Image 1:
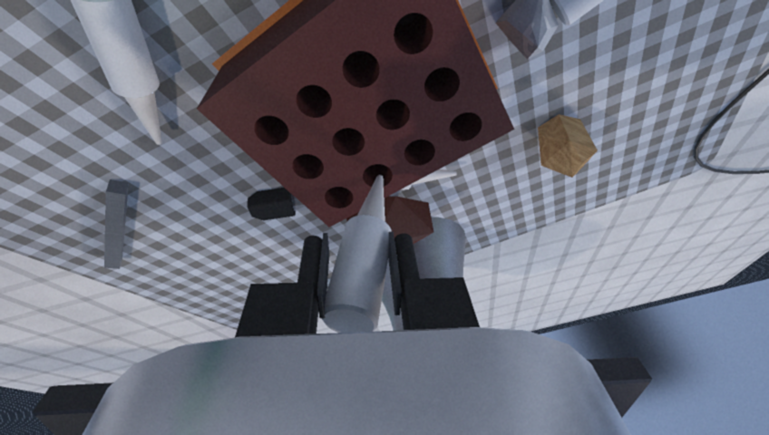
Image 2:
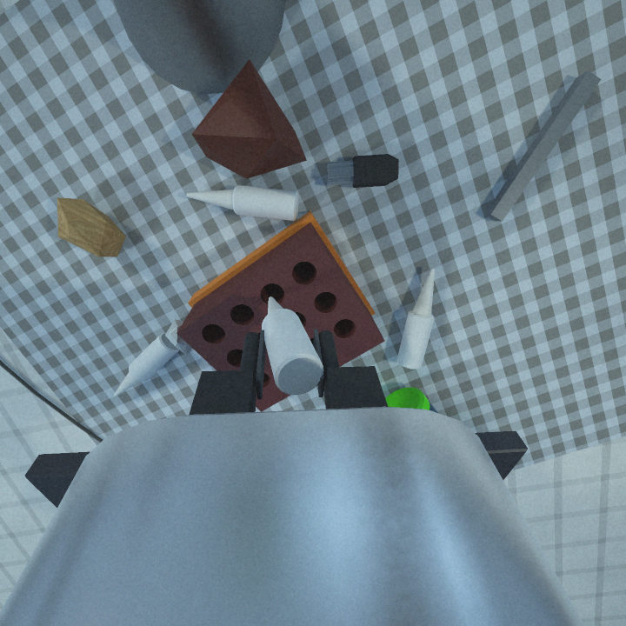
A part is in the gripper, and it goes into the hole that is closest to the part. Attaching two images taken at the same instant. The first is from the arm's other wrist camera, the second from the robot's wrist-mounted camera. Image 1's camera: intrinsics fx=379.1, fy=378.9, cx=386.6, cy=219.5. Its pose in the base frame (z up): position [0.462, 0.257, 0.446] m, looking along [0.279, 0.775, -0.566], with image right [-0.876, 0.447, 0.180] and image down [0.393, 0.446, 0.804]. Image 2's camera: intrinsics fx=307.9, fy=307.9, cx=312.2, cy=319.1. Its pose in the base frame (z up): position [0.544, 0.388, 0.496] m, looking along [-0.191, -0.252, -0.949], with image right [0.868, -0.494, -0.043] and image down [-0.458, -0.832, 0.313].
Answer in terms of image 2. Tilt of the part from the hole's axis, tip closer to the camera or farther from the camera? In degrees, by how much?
farther, 2.8°
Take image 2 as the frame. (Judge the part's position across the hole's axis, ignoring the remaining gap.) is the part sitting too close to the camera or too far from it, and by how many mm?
too far from the camera, 1.3 mm
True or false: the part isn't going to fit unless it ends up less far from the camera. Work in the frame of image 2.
True
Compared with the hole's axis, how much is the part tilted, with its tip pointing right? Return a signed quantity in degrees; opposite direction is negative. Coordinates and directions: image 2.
-10.5
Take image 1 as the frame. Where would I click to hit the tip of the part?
(379, 177)
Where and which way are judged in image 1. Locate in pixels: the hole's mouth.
(377, 176)
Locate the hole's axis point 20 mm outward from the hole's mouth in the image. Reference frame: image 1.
(380, 209)
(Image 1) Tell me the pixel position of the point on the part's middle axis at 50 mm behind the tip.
(358, 277)
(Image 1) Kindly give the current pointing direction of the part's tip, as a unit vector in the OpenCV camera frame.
[0.12, -0.71, 0.70]
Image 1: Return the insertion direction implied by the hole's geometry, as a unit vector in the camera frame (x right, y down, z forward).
[-0.07, -0.70, 0.71]
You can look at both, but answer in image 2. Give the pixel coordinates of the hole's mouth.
(272, 294)
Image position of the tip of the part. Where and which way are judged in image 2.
(270, 298)
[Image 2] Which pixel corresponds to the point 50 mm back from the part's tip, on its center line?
(290, 350)
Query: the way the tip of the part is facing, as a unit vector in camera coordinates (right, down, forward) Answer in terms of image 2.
[-0.26, -0.44, 0.86]
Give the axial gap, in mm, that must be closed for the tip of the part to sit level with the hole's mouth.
2.4 mm
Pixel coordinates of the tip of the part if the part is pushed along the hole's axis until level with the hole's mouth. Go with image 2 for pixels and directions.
(271, 296)
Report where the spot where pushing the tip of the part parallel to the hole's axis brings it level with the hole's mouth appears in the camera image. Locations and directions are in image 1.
(379, 173)
